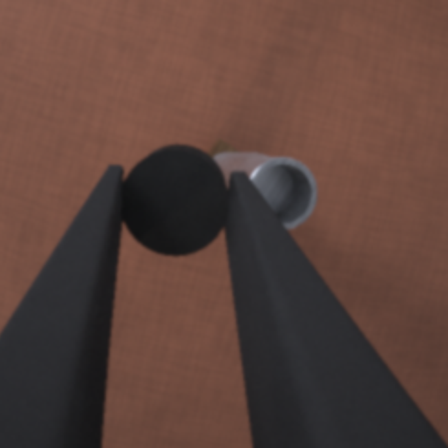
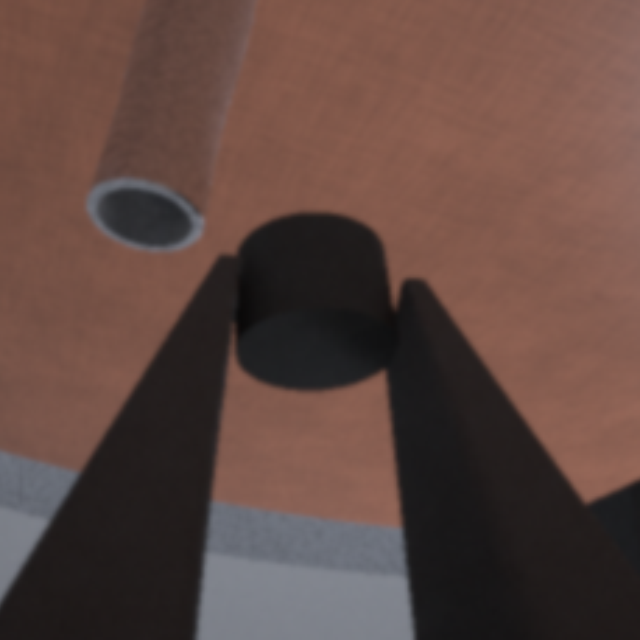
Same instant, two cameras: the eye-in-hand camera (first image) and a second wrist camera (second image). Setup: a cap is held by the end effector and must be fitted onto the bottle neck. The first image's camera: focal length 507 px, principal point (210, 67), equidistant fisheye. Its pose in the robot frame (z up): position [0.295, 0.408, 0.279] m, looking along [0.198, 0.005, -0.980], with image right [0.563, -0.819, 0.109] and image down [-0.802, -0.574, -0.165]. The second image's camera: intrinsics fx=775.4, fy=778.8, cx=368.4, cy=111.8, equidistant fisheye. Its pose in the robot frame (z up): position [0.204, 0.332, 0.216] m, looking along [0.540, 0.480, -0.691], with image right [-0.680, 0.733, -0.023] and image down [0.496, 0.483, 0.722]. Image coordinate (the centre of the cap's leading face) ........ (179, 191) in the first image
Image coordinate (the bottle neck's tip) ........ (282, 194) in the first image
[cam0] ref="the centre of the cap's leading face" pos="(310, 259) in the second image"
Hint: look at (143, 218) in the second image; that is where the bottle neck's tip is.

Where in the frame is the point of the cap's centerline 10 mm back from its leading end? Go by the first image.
(176, 198)

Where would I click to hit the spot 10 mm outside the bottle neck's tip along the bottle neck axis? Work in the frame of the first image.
(292, 197)

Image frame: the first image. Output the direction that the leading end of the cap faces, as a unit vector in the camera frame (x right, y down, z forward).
[0.01, 0.07, 1.00]

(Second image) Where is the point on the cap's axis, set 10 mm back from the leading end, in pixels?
(314, 309)

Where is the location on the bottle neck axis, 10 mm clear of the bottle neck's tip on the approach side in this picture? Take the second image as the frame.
(131, 269)

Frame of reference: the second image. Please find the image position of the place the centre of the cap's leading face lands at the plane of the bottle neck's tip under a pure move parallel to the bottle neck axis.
(311, 244)

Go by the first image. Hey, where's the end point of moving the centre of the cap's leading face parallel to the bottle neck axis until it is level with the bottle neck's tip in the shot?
(178, 190)

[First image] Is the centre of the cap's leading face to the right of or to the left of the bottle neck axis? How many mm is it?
28 mm left

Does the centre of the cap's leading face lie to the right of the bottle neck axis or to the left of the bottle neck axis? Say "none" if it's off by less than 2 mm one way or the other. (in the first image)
left

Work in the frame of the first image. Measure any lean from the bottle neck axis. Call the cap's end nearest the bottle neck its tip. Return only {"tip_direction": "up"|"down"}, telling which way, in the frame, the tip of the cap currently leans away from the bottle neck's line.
{"tip_direction": "up"}

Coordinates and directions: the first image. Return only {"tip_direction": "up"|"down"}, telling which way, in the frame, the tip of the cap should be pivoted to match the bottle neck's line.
{"tip_direction": "down"}

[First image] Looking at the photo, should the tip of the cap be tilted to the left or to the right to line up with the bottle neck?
To the left.

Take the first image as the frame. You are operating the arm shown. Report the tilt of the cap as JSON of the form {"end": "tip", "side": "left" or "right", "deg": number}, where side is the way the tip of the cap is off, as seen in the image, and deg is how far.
{"end": "tip", "side": "right", "deg": 7}

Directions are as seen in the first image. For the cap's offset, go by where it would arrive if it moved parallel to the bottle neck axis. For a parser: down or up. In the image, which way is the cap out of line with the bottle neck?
up

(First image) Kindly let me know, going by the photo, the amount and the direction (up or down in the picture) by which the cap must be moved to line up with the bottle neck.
Down, 2 mm
